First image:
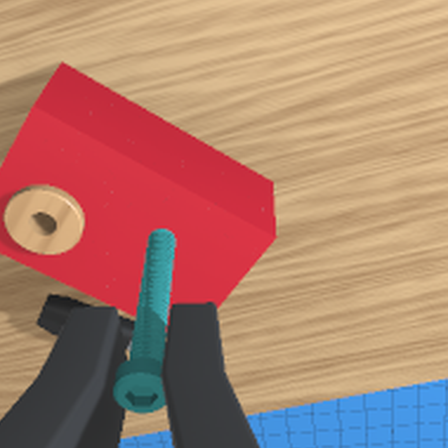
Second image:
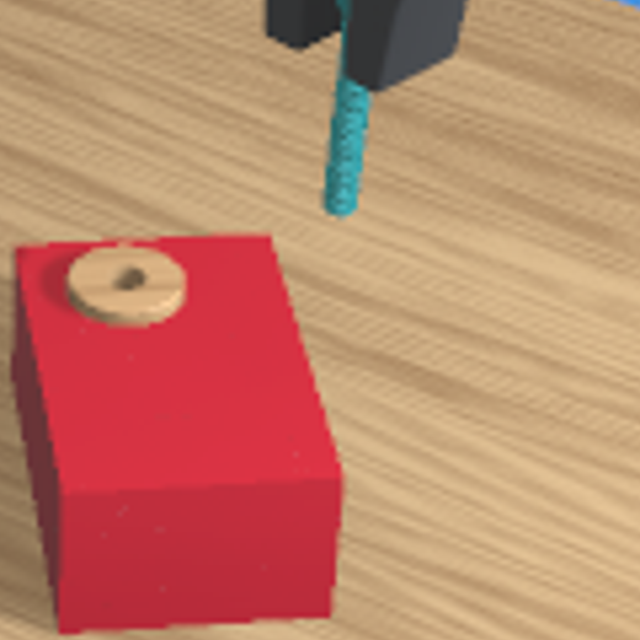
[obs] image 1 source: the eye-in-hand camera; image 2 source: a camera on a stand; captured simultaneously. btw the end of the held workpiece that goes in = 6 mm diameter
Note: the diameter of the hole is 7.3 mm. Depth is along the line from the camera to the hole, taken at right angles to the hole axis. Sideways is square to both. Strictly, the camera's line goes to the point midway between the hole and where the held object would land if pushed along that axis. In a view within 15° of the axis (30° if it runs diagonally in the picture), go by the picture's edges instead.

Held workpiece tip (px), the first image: [161, 238]
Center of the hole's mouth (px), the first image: [42, 224]
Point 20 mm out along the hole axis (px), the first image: [20, 272]
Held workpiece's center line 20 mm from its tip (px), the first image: [154, 300]
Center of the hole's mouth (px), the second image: [126, 277]
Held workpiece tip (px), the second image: [339, 207]
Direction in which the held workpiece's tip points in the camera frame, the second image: [-0.05, 0.78, 0.62]
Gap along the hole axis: 27 mm
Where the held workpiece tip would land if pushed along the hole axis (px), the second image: [327, 340]
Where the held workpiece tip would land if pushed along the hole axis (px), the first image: [173, 176]
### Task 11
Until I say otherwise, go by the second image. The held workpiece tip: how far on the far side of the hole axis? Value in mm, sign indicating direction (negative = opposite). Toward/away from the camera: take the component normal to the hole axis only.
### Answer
-15
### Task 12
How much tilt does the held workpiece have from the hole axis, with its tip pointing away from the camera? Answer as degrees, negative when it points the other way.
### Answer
1
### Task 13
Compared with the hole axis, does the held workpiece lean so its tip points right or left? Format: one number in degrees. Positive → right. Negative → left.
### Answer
-1
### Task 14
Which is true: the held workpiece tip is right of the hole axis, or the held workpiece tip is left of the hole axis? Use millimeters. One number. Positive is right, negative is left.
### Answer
35
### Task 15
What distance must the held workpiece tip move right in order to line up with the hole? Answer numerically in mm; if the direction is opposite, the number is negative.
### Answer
-35
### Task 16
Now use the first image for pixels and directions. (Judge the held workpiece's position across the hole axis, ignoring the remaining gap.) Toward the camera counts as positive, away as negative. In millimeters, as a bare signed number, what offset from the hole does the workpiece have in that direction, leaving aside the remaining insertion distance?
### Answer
26
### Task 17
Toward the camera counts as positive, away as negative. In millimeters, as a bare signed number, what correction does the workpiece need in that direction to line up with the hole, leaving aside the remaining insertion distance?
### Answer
-26
